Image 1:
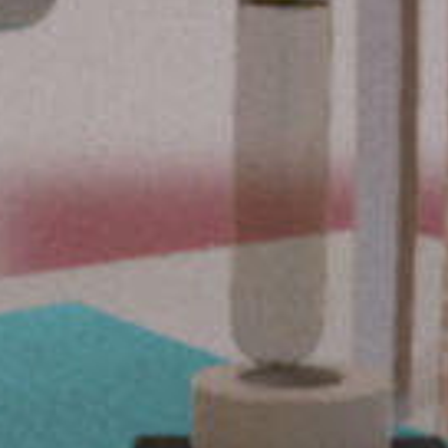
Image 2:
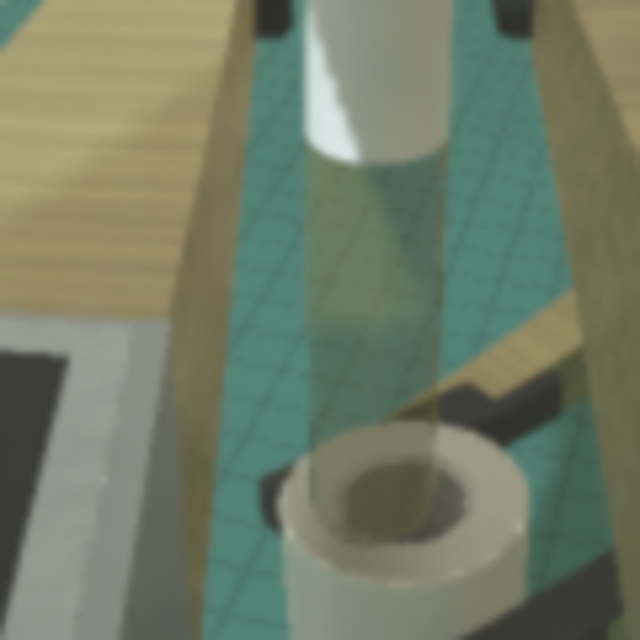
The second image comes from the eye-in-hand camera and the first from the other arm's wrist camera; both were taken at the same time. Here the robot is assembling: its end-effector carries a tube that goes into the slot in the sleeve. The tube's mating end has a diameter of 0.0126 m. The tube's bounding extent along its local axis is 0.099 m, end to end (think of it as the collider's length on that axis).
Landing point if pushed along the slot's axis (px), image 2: x=369, y=531
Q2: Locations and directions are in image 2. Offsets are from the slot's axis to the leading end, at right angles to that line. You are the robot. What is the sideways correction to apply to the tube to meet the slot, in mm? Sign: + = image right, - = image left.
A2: +3.7 mm
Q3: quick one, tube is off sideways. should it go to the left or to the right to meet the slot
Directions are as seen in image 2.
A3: to the right
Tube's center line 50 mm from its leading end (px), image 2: x=377, y=119
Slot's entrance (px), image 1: x=292, y=376
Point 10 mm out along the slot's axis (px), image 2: x=403, y=430
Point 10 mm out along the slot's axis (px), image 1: x=292, y=300
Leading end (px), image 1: x=276, y=366
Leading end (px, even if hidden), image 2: x=369, y=530
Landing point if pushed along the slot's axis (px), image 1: x=276, y=367
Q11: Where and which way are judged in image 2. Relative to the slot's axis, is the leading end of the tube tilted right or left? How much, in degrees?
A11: Left, 2°
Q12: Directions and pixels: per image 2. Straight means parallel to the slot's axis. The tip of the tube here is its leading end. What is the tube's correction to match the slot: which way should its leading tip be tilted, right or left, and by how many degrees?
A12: Right, 2 degrees
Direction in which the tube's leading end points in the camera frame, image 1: [-0.02, 0.98, 0.20]
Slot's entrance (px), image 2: x=404, y=497
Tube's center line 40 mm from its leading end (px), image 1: x=283, y=68
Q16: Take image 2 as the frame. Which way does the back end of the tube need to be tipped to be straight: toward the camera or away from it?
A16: The back end needs to be tipped toward the camera.
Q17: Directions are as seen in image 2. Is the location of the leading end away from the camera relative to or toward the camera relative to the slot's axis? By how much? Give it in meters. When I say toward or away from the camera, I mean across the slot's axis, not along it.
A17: Toward, 0.0053 m
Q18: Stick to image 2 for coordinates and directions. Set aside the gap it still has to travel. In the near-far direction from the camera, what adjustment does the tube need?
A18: Move it farther from the camera.
